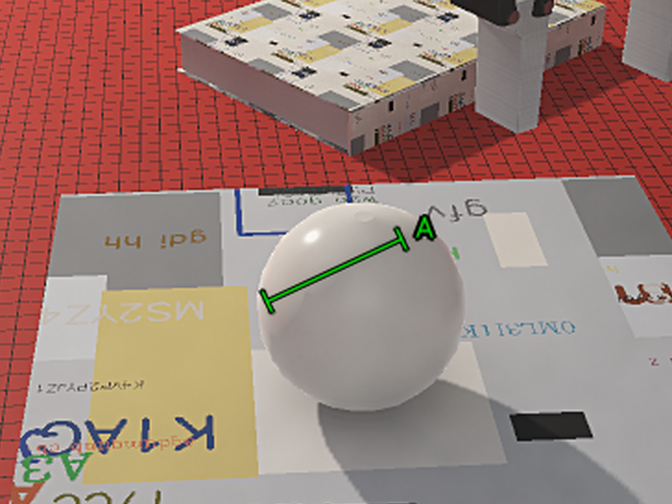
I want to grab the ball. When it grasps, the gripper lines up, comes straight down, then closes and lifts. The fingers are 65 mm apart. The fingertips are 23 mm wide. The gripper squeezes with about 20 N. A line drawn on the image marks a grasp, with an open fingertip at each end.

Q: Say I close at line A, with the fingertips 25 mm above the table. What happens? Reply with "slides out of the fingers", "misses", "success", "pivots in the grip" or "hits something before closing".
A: hits something before closing
